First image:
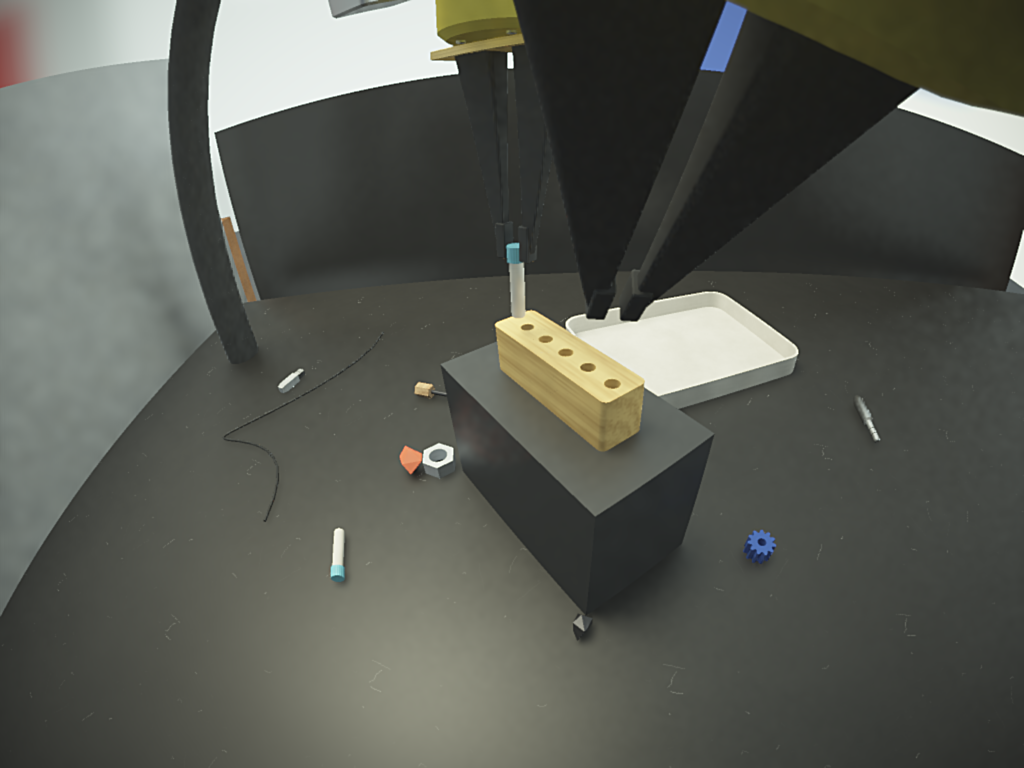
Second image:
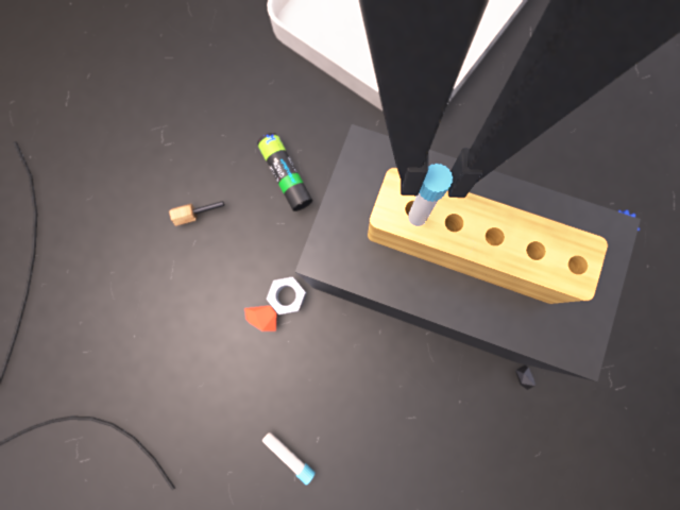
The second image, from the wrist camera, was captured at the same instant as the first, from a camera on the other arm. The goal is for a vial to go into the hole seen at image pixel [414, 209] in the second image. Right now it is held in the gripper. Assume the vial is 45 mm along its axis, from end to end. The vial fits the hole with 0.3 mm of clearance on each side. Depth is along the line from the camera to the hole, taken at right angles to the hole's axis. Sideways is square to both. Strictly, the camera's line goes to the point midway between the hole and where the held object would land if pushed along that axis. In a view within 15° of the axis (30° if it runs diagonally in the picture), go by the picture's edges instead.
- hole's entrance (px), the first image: (527, 327)
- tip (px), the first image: (518, 316)
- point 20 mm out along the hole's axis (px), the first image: (525, 298)
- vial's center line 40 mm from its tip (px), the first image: (516, 253)
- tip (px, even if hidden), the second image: (417, 218)
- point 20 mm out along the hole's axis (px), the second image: (421, 196)
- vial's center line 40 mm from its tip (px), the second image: (434, 183)
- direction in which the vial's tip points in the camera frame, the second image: [0.03, 0.22, 0.98]
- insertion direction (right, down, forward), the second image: [0.03, 0.16, 0.99]
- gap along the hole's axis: 11.1 mm
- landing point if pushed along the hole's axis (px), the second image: (413, 223)
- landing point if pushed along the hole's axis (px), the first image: (520, 331)
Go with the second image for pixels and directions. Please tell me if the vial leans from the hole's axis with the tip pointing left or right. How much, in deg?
right, 2°
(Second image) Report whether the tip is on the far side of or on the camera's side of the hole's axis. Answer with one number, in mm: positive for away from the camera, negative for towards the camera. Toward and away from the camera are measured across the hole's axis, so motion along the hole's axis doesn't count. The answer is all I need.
-6.4
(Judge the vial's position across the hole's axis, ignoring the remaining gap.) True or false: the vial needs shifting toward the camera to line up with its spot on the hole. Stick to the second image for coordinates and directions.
False
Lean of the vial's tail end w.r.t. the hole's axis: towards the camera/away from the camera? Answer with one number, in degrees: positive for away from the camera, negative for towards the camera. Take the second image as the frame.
3
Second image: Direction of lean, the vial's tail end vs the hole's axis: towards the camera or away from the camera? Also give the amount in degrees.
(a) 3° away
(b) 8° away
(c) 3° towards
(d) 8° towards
a
